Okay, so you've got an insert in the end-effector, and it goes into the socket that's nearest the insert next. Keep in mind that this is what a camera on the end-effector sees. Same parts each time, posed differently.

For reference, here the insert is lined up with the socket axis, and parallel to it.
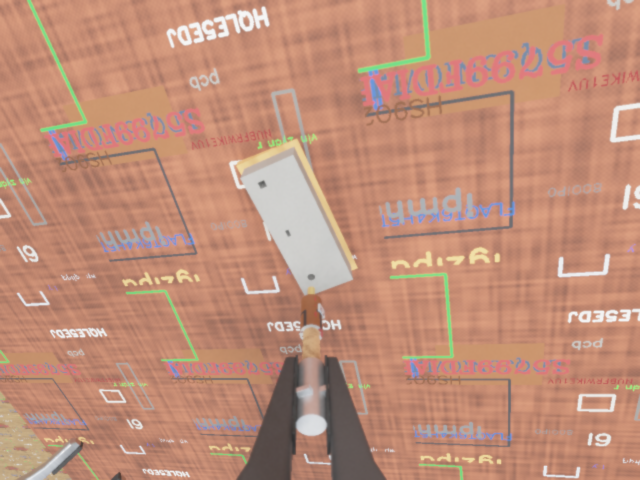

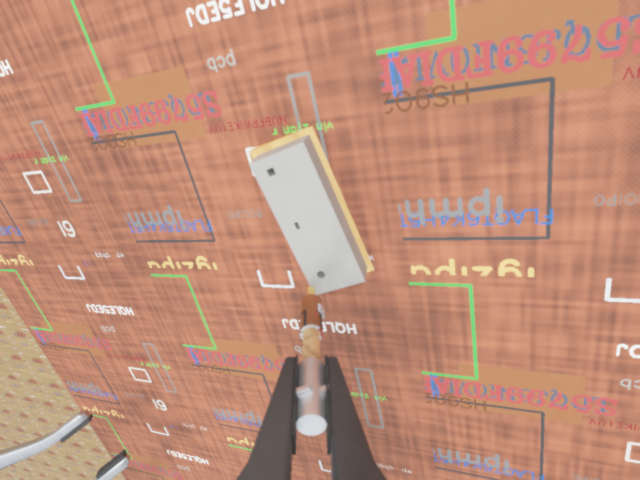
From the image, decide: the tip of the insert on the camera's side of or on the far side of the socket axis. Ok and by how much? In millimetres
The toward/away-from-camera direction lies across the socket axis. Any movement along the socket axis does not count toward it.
Far side, 8.8 mm

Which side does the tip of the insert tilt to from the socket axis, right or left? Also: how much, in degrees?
Left, 10°

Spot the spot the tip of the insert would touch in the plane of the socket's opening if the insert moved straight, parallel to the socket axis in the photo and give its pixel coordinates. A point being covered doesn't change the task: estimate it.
[311, 288]

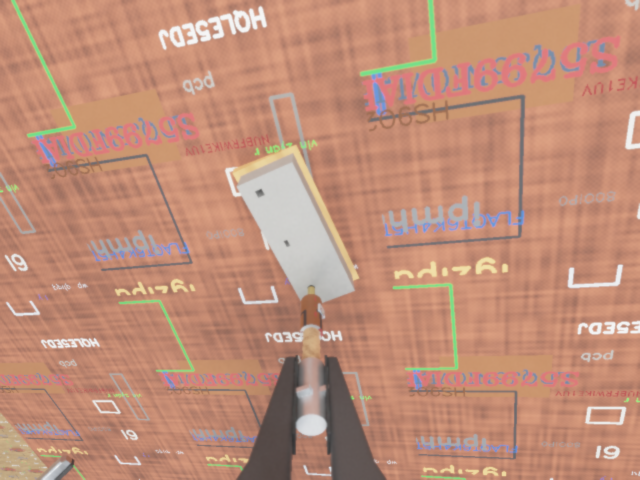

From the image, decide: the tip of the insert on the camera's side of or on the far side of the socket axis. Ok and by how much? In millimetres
0.0 mm

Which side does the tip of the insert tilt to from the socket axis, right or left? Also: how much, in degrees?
0°

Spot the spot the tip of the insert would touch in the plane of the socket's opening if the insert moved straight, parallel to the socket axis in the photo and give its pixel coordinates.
[311, 288]

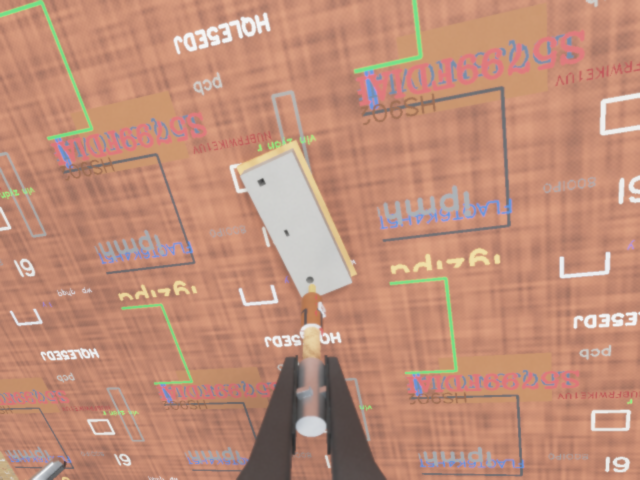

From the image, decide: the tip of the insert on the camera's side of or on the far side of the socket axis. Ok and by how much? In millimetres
0.0 mm

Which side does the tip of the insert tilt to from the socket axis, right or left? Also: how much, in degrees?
0°

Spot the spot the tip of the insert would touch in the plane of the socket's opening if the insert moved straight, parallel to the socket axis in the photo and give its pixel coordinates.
[312, 280]

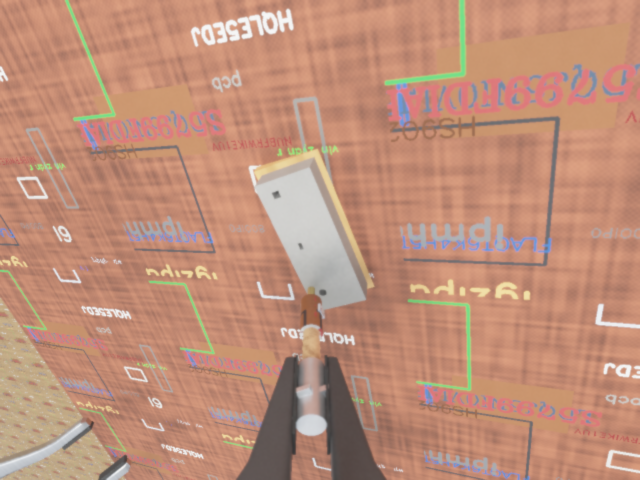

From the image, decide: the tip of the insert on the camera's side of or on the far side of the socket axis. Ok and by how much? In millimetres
Camera's side, 0.6 mm

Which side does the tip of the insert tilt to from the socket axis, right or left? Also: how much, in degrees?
Left, 8°

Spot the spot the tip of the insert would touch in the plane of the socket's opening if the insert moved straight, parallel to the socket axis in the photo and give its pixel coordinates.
[311, 288]
